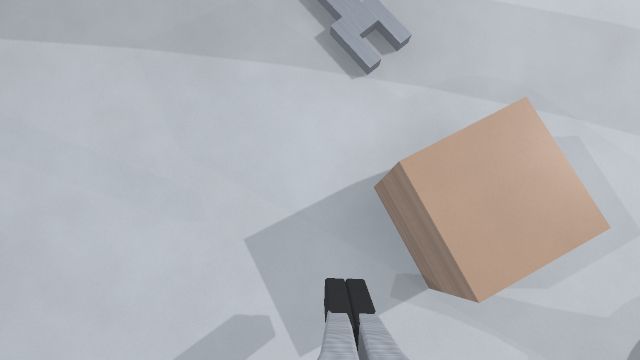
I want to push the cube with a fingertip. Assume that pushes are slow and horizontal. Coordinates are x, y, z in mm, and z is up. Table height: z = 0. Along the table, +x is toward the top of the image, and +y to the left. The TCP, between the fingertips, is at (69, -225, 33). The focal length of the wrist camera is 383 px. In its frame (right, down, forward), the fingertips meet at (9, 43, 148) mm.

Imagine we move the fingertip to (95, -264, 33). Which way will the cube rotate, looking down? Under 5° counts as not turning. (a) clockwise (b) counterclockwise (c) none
c

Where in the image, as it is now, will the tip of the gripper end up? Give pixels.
(442, 226)

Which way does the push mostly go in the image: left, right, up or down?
right

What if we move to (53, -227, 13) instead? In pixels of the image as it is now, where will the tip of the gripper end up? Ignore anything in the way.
(346, 326)

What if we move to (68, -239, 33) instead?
(380, 297)
